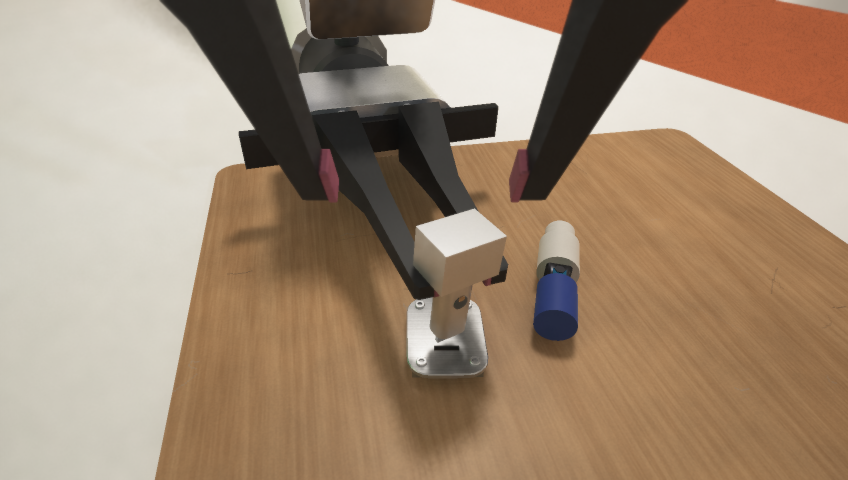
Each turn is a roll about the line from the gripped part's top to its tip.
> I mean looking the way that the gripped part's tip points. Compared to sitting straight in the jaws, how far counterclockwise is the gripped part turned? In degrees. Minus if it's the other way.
13.4
